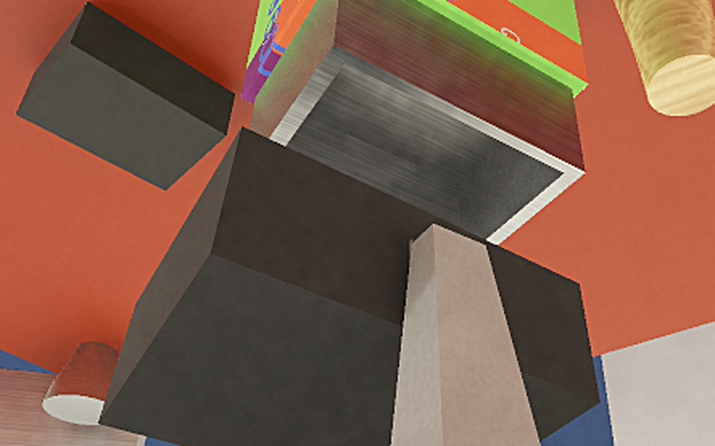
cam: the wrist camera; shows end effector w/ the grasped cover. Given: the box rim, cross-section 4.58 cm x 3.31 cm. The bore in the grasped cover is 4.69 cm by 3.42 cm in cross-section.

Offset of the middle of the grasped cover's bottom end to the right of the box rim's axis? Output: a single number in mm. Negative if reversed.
-7.8

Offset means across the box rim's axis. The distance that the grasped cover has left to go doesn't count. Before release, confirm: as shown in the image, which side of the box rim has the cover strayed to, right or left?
Left

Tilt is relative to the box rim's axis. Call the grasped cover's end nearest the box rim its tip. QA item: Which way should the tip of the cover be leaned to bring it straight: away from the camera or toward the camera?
The tip should be leaned 6° toward the camera.

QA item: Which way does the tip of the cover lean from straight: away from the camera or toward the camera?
The tip leans 6° away from the camera.
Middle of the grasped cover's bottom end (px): [356, 292]
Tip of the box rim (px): [412, 177]
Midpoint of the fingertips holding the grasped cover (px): [355, 322]
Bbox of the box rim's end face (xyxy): [239, 44, 585, 270]
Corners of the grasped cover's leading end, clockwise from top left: [242, 124], [579, 281], [431, 401], [136, 302]
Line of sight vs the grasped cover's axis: 51 deg
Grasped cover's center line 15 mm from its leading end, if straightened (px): [350, 385]
